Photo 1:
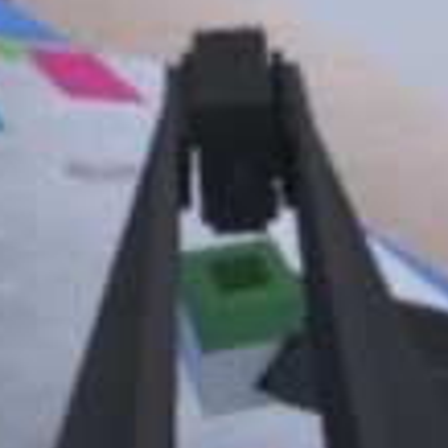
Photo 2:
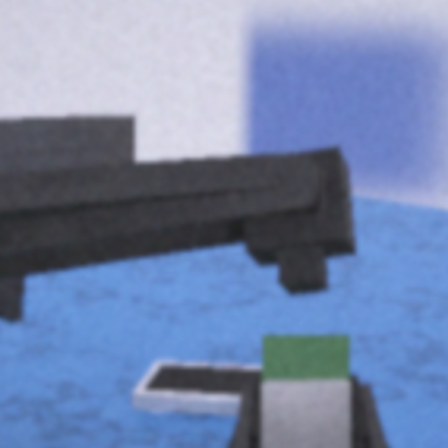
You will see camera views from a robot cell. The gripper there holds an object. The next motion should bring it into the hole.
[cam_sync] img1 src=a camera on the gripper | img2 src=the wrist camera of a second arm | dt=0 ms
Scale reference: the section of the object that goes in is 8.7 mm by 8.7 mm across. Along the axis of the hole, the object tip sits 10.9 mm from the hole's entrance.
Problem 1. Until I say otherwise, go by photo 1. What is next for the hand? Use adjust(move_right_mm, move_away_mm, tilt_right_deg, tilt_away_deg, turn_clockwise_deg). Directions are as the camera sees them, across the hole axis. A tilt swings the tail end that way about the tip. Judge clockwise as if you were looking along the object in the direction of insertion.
adjust(0.0, 0.1, 3, 4, -15)
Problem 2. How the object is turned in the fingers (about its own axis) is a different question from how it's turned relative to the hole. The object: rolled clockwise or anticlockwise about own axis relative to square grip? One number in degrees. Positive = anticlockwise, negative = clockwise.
0
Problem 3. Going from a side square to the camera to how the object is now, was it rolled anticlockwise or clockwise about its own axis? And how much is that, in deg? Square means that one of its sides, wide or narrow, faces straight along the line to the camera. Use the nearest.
Unclear from this view: somewhere between 25° clockwise and 5° anticlockwise. A closer look or another angle would help.
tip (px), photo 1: [239, 218]
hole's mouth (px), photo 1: [239, 273]
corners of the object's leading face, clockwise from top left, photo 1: [213, 204], [264, 200], [267, 233], [214, 237]
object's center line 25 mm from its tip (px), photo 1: [231, 82]
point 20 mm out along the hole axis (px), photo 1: [240, 169]
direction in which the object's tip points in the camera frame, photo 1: [0.08, 0.89, 0.44]
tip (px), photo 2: [304, 288]
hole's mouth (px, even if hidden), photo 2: [304, 341]
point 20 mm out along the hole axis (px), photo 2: [304, 245]
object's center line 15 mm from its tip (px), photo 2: [299, 220]
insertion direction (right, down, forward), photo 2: [0.00, 0.99, -0.16]
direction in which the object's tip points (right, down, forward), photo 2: [0.06, 0.97, -0.23]
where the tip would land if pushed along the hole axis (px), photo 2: [304, 341]
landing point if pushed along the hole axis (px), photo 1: [239, 273]
